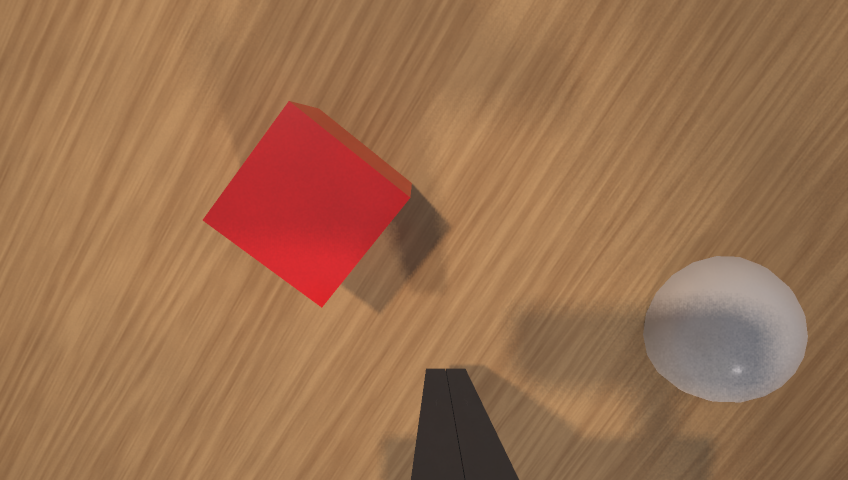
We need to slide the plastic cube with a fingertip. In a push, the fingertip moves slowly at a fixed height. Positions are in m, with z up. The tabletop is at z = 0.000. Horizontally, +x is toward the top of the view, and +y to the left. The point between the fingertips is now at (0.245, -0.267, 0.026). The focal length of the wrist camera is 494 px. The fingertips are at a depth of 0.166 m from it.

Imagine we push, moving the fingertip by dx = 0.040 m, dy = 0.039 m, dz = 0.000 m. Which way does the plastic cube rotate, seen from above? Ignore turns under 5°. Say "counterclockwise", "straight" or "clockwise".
clockwise

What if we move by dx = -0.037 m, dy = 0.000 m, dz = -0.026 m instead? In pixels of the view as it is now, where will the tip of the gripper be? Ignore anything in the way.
(440, 430)
